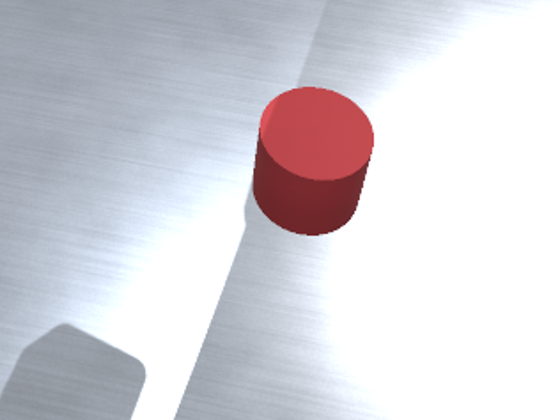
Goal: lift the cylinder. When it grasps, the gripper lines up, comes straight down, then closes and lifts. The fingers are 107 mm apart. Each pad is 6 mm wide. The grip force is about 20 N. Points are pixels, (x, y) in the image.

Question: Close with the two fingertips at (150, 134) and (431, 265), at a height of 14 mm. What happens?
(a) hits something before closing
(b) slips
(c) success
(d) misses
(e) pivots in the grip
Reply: b
